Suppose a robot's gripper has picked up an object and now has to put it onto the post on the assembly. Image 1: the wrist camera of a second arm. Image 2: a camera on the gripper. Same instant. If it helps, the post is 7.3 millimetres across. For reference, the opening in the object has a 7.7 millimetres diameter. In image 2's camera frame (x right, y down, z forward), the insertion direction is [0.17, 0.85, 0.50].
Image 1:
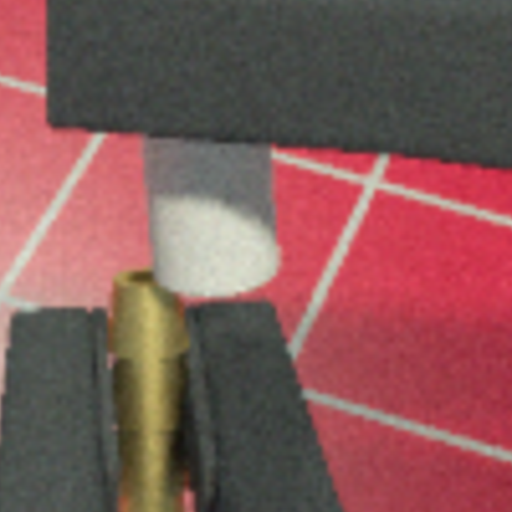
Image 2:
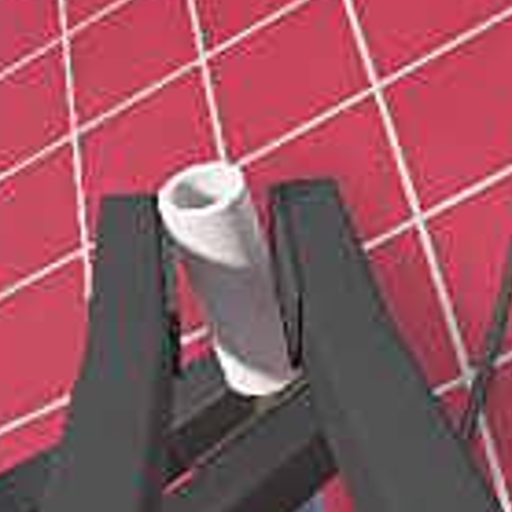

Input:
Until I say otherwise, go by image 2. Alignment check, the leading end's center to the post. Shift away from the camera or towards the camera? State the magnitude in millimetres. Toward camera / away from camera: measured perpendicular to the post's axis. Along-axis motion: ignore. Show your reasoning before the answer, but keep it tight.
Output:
Image 2: leading end at [266, 367], post at [270, 342]
Image 1: leading end at [215, 269], post at [145, 277]
Let g be the gap along the axis, d the offset away from image 2's camera, and s the offset to the right in image 2
s ≈ -1.0 mm
In image 2 it looks -3.2 mm out along the axis: 0.75 g + 0.66 d = -3.2
In image 1 it looks 5.9 mm across the axis (right is positive): -0.92 d + 0.39 s = 5.9
Solving: g = 1.7 mm, d = -6.8 mm
So: 6.8 mm away

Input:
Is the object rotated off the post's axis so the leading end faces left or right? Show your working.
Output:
Leading end at [266, 367]
30 mm back along its center line: [201, 193]
If it were straight, that would be at [239, 184]
The difference has a component of 38.7 px left
At about 8.34 px/mm, that's 38.7 / 8.34 = 4.6 mm
Its tail end leans asin(4.6 / 30) = 9° that way, so its leading end points right
So: Right
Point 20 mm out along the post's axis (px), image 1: [138, 49]
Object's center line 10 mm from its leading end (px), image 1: [207, 160]
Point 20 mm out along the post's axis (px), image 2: [253, 227]
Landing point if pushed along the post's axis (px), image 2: [267, 376]
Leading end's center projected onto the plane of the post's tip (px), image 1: [216, 288]

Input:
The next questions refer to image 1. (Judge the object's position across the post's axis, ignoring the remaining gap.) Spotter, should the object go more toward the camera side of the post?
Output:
No
